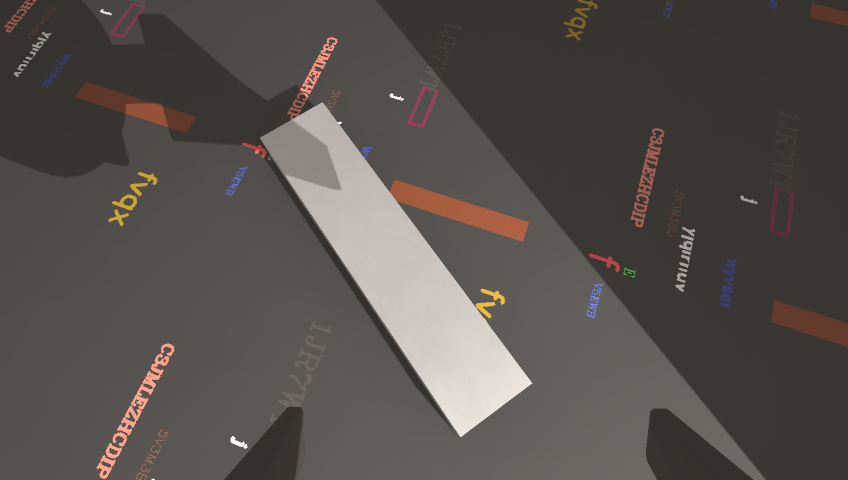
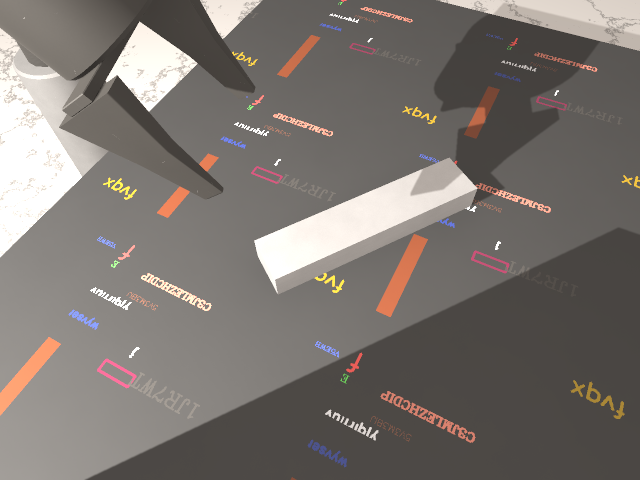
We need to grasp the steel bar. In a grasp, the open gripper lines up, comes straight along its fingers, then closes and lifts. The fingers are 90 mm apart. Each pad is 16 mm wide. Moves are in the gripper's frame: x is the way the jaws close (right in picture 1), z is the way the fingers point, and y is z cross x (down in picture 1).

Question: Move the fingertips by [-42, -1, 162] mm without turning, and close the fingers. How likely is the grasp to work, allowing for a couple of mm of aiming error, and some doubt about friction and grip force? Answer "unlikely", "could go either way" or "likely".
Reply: unlikely
